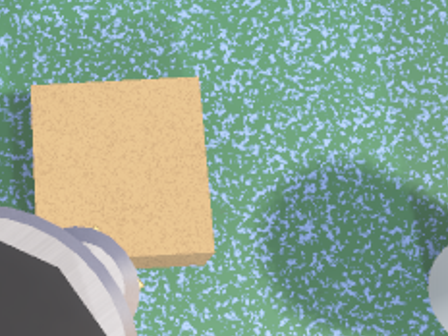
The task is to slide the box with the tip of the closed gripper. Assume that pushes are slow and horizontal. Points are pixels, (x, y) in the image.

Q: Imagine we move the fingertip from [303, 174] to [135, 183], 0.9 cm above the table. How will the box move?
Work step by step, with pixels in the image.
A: In the image, it goes mostly left.
The center of mass is at [118, 176]. Projected to the push's height, it's at [118, 181].
The push's line passes through the center of mass.
Pushing left, through the center of mass, slides it with almost no turn.
Answer: It slides along with almost no turn.
